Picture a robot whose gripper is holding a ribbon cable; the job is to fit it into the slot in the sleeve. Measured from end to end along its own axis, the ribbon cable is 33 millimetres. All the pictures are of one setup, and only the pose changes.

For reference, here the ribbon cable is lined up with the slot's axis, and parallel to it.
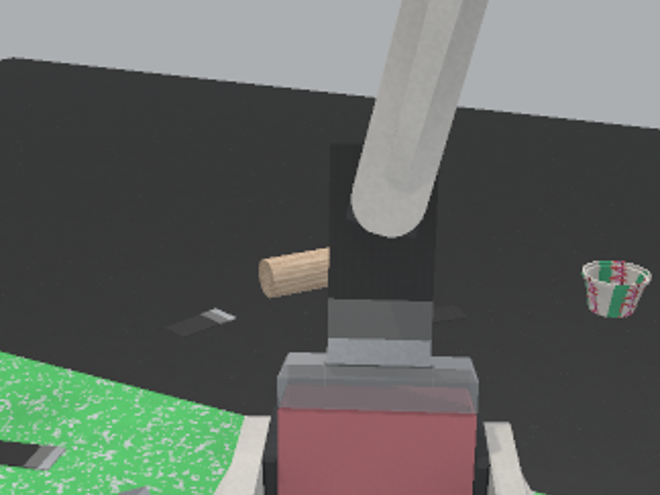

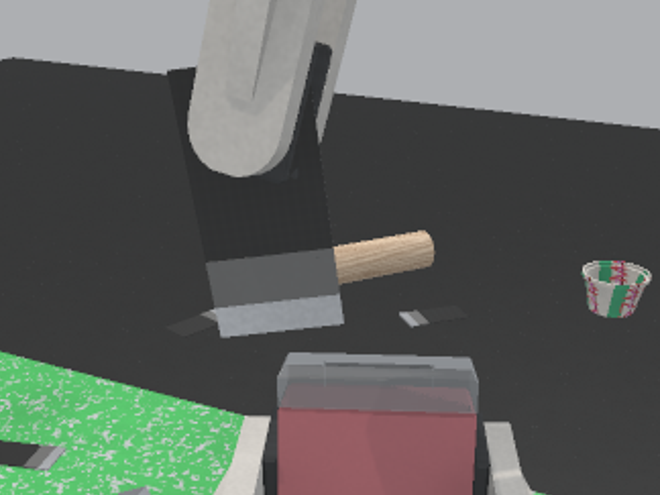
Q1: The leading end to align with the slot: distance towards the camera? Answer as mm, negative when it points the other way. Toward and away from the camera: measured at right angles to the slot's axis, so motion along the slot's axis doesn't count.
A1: -21.9
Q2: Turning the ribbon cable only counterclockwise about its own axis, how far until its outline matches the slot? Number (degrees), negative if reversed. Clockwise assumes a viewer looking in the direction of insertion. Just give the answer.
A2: -1
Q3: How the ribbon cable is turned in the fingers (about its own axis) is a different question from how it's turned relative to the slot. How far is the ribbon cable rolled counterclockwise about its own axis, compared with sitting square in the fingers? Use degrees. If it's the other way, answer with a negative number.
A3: 13
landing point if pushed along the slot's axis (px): (282, 405)
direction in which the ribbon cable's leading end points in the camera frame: [0.12, 0.88, 0.46]

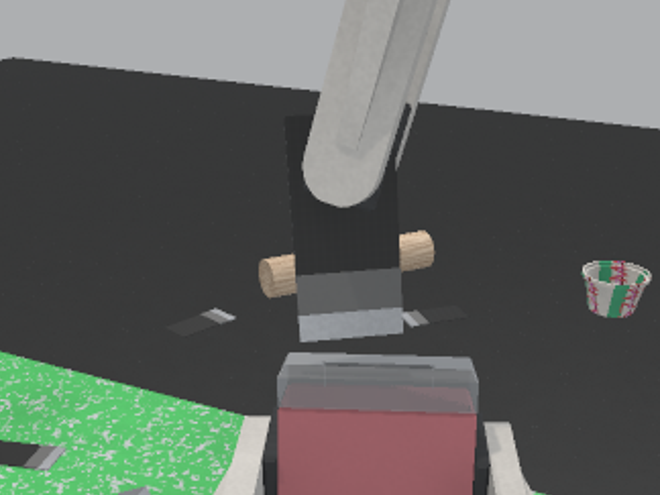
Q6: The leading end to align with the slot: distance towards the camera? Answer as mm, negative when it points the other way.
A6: -0.2
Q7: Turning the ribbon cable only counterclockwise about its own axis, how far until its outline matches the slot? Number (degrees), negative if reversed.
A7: -11
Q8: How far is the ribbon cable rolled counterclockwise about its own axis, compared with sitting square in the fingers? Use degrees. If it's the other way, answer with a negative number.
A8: 20
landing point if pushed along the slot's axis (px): (351, 365)
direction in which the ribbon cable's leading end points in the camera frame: [0.05, 0.95, 0.30]

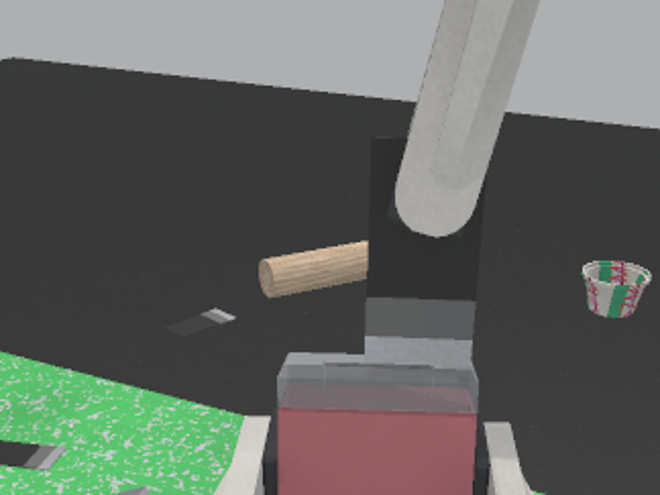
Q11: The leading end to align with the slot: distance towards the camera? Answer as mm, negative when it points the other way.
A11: -3.7
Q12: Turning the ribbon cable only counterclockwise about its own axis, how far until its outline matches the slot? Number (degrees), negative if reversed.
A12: 0
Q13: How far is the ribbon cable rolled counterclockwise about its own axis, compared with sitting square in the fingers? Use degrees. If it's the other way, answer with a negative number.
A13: 0
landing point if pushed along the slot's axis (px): (416, 372)
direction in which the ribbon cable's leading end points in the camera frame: [-0.03, 0.90, 0.43]

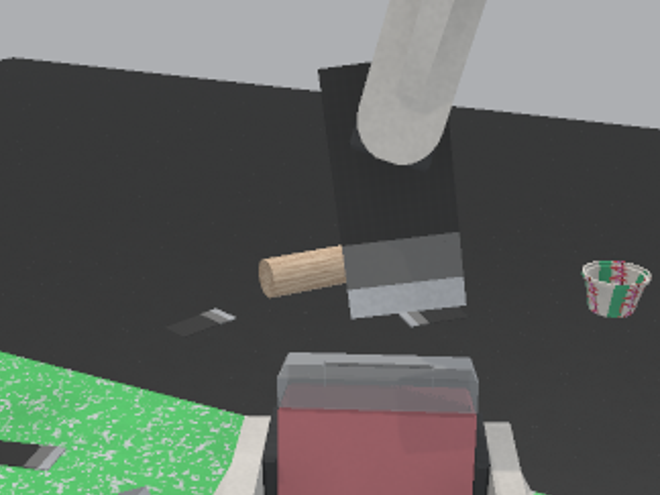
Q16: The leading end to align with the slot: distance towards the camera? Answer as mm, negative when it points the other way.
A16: -12.5
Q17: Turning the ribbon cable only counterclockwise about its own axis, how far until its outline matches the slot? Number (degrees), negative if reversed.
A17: 0
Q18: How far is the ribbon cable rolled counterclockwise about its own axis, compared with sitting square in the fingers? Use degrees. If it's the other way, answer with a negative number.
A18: 0
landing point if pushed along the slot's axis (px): (405, 388)
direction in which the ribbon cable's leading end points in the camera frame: [0.13, 0.93, 0.33]

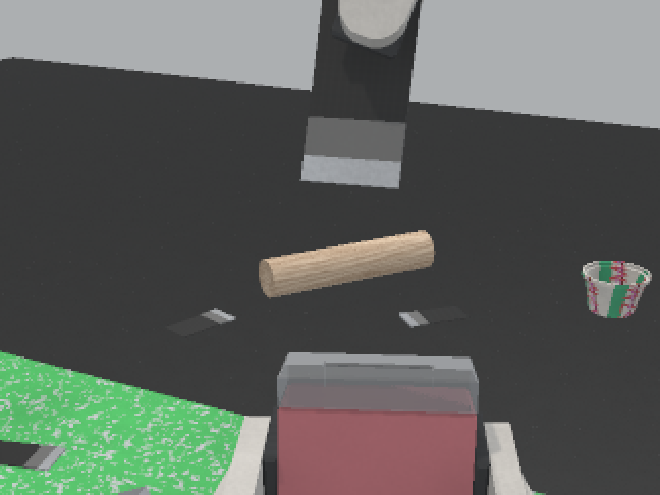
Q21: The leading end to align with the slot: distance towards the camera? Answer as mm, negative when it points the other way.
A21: 11.6
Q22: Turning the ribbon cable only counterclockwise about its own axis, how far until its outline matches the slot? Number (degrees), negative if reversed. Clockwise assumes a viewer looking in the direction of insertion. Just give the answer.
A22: 12
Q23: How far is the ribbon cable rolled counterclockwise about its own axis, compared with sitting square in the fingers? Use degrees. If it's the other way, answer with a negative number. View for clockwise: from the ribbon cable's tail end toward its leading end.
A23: -12
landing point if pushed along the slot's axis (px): (346, 347)
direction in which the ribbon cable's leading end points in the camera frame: [-0.12, 0.99, 0.05]

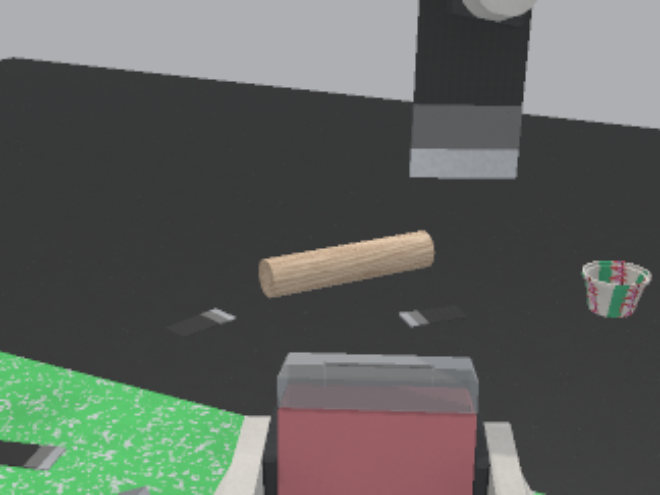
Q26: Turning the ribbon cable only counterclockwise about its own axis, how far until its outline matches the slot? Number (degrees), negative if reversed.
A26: -12
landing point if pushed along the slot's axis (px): (452, 367)
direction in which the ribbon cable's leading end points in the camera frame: [-0.03, 0.92, 0.40]

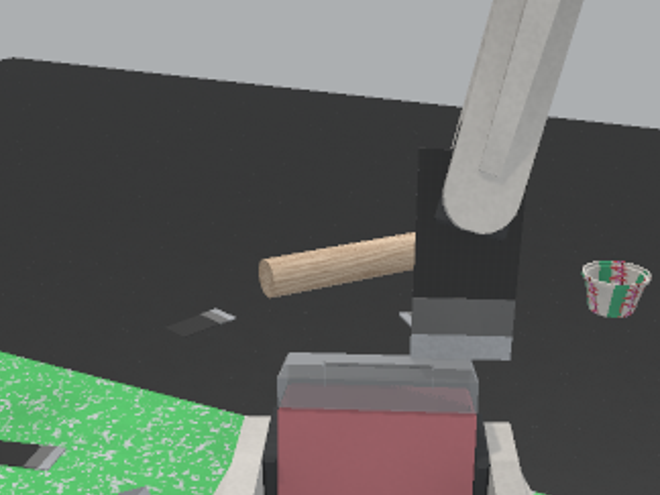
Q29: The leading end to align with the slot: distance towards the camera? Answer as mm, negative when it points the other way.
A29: 5.9
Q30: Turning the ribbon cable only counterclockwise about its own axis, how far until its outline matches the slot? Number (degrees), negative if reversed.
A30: 0
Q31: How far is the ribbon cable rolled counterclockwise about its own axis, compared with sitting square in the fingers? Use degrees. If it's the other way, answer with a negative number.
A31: 0
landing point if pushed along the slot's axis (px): (459, 359)
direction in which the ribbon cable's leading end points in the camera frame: [-0.02, 0.90, 0.45]
